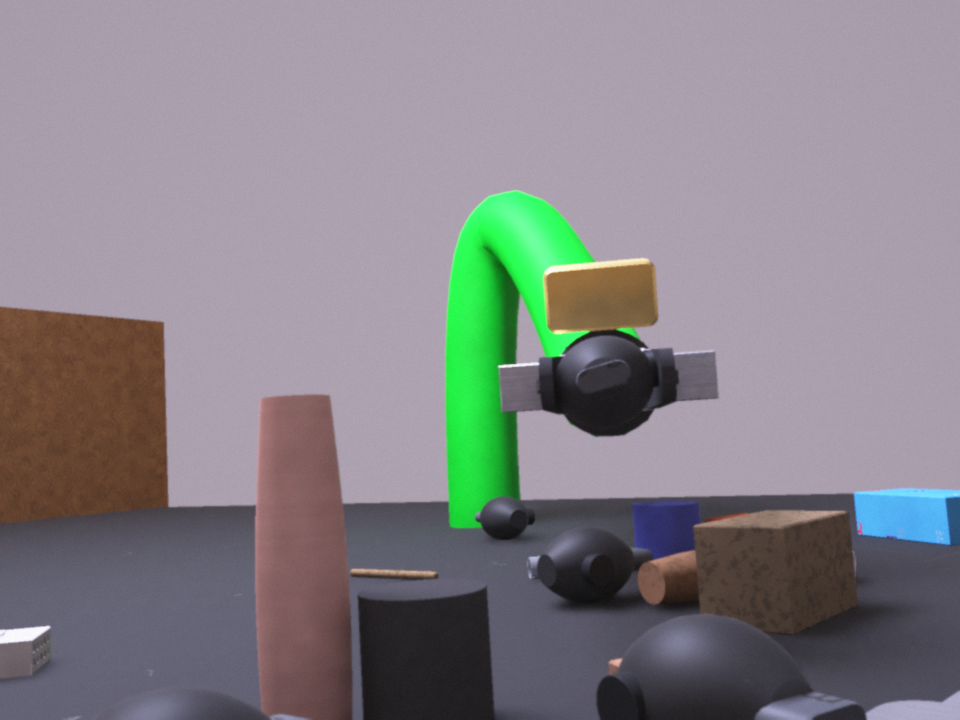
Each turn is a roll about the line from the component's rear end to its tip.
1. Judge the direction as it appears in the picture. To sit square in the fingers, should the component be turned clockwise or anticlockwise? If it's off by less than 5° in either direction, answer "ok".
clockwise
